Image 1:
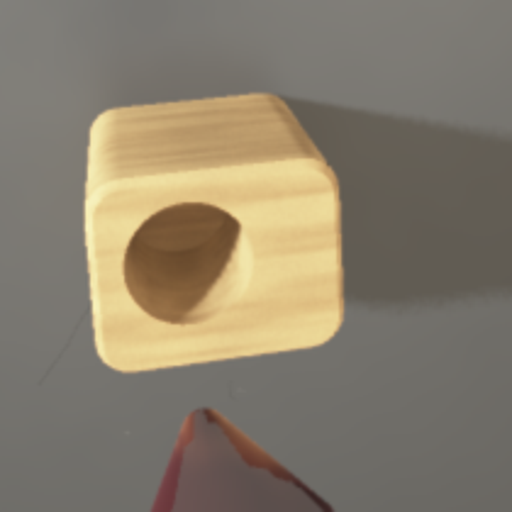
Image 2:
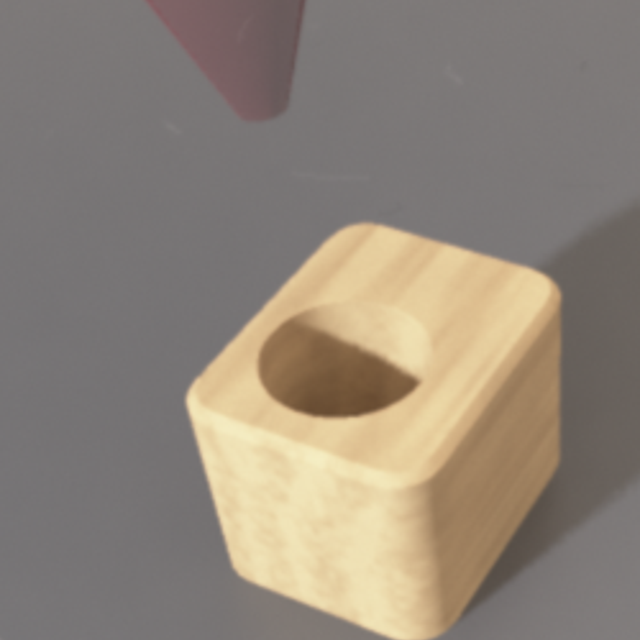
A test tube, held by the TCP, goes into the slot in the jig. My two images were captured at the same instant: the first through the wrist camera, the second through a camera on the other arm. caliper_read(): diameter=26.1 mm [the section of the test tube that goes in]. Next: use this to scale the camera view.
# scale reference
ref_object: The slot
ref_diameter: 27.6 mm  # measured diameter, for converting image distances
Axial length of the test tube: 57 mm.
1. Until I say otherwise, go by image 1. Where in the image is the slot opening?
[189, 264]
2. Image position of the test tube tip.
[203, 431]
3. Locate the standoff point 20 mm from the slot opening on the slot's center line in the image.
[202, 336]
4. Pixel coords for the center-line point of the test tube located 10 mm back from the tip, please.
[218, 492]
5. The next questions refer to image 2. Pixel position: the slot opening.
[345, 357]
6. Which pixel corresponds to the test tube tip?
[263, 110]
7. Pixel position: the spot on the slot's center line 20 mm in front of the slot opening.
[328, 251]
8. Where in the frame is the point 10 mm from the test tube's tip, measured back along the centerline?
[243, 34]
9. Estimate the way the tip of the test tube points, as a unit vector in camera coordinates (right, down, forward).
[0.13, 0.70, 0.70]
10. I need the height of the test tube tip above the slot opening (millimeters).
43.1
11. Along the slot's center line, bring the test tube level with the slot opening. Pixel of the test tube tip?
[308, 360]
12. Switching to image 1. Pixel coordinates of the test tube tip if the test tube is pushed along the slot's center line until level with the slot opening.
[173, 244]
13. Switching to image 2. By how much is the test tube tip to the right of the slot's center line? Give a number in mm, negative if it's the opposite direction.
-5.6
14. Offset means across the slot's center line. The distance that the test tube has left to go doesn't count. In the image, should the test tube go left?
No
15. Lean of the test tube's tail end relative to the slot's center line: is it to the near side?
no
